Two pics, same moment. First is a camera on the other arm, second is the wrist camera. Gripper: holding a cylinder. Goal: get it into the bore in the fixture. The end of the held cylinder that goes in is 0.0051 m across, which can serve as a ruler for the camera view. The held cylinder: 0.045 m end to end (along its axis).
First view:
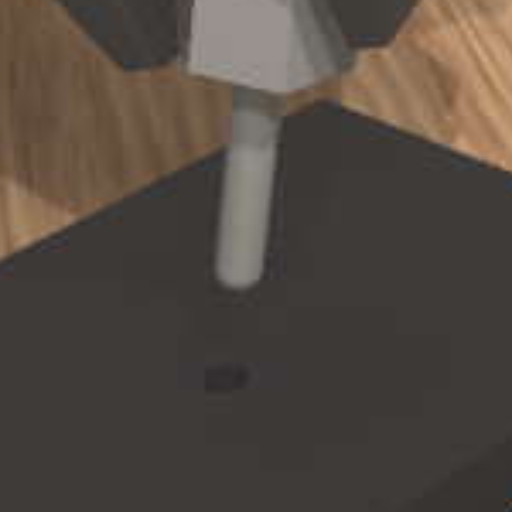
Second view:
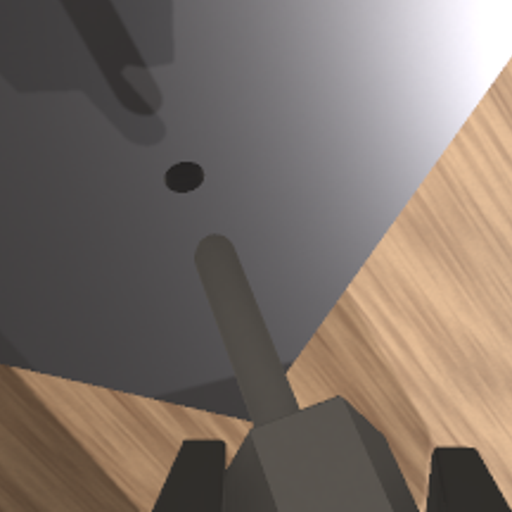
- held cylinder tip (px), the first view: (236, 285)
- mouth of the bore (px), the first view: (225, 378)
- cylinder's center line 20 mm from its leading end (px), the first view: (254, 122)
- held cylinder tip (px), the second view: (209, 241)
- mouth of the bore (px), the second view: (184, 177)
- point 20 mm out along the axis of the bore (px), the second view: (200, 314)
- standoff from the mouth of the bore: 11.2 mm
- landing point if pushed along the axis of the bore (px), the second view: (199, 169)
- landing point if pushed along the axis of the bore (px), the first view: (247, 374)

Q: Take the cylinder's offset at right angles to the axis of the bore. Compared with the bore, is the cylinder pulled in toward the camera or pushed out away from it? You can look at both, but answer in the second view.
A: Pulled in

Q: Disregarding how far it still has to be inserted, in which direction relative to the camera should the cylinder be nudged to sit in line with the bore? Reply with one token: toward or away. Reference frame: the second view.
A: away

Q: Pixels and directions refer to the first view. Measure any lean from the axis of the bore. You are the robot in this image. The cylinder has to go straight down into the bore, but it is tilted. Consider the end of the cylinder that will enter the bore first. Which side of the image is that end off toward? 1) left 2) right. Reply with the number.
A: 1
